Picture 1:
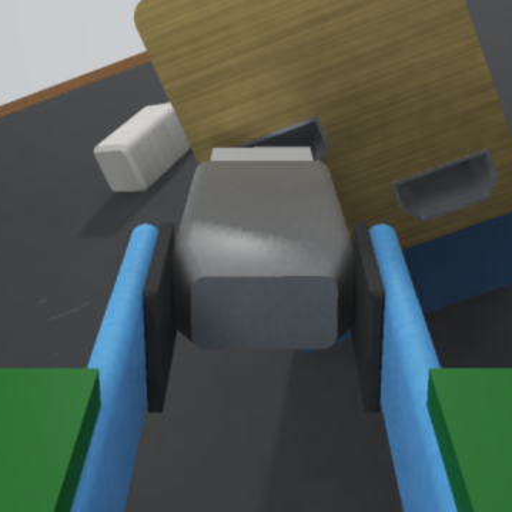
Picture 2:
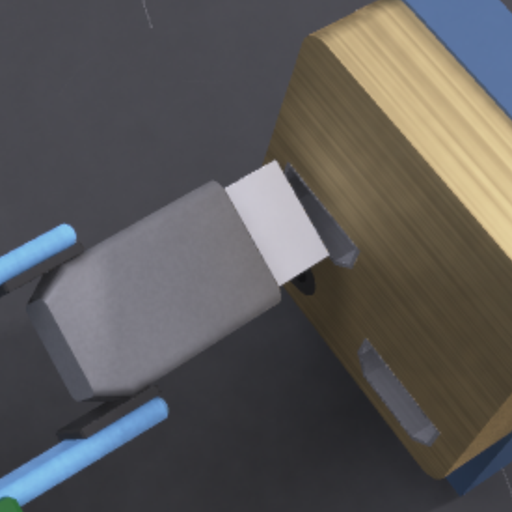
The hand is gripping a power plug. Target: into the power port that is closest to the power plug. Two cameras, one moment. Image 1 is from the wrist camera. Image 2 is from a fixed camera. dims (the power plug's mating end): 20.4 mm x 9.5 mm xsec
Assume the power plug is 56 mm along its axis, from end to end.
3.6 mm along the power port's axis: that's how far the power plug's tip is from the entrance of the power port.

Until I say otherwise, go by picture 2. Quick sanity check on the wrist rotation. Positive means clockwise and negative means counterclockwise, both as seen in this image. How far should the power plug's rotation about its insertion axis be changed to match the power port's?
-22°
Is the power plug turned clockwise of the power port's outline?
Yes.
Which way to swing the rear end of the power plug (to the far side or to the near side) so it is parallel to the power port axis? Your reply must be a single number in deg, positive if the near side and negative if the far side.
-8
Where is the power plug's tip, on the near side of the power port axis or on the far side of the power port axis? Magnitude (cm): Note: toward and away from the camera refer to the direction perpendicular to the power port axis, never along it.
Far side, 0.09 cm
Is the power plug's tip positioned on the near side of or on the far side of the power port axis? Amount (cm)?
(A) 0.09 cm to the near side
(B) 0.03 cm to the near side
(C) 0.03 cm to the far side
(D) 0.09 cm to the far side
D
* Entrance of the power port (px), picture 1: [278, 156]
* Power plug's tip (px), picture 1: [261, 169]
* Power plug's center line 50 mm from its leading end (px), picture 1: [264, 290]
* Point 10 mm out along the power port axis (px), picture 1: [279, 178]
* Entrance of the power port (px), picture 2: [317, 220]
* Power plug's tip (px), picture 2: [290, 212]
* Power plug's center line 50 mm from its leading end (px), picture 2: [84, 335]
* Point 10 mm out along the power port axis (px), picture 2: [275, 243]
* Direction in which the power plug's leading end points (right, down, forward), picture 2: [0.79, -0.38, 0.48]
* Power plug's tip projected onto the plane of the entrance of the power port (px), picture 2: [305, 203]
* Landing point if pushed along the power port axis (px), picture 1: [261, 161]
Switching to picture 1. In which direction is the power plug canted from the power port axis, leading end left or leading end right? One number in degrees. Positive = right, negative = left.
-1
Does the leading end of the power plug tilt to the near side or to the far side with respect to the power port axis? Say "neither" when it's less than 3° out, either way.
Far side
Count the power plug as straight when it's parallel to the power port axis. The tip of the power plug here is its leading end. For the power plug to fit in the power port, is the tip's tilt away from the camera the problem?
Yes
